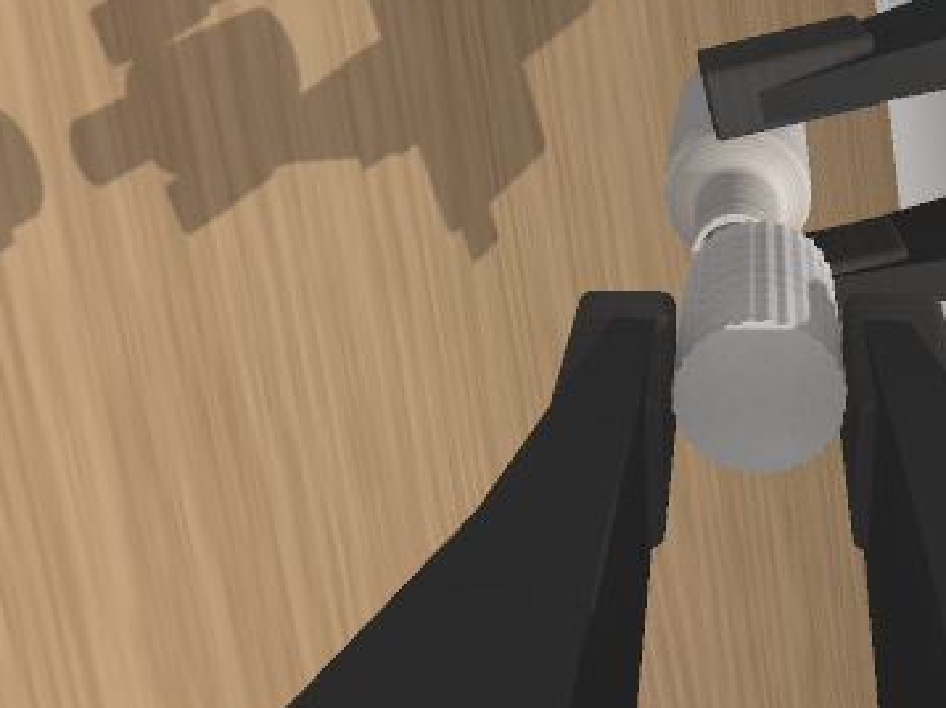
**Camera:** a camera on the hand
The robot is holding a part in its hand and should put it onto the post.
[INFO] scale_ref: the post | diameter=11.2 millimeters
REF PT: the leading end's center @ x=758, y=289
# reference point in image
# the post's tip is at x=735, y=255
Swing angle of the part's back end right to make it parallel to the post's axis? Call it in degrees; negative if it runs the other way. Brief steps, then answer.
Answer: Leading end at x=758, y=289
20 mm back along its center line: x=759, y=372
If it were straight, that would be at x=759, y=372
The difference has a component of 0.0 px left
At about 10.08 px/mm, that's 0.0 / 10.08 = 0.0 mm
Its back end leans asin(0.0 / 20) = 0° that way
Final answer: 0
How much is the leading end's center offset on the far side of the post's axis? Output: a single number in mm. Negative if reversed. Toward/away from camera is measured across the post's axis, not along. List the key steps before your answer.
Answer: Leading end at x=758, y=289, post at x=735, y=255
Gap along the axis ≈ 19.4 mm
Pushed straight on, it lands at x=758, y=225
Its miss has a component of 30.3 px towards the camera
Scale that way ≈ 7.32 px/mm
Offset = 30.3 / 7.32 = 4.1 mm
Final answer: -4.1
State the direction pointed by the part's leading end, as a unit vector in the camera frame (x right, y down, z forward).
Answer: [0.02, -0.45, 0.89]
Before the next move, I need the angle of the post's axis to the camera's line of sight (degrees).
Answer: 23°
